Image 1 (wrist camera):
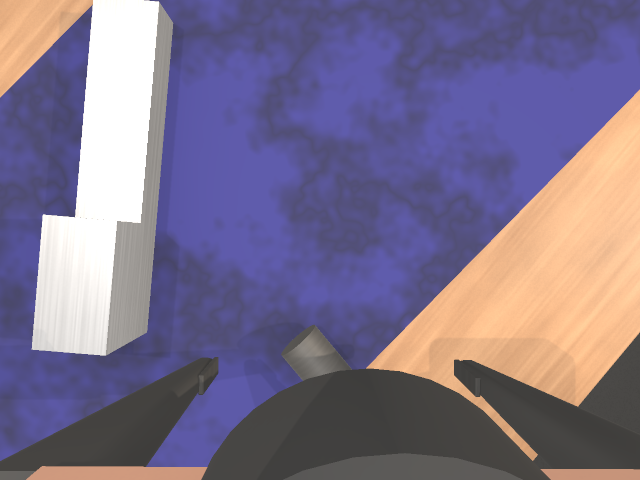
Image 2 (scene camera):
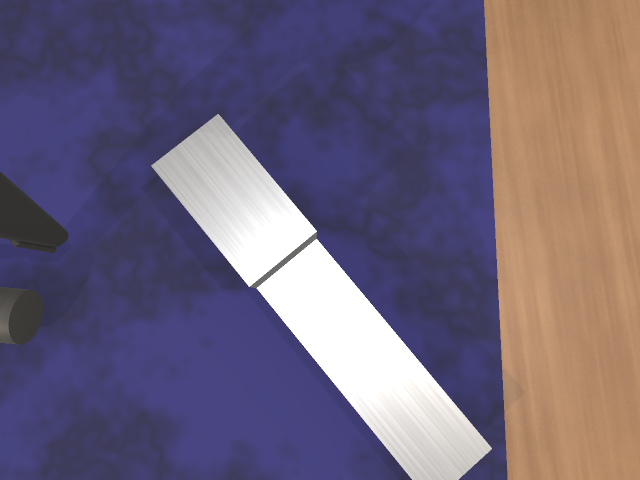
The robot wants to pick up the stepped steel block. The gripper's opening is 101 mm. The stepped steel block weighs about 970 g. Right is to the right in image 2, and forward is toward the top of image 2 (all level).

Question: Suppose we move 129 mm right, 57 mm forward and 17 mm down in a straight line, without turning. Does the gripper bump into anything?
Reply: Yes
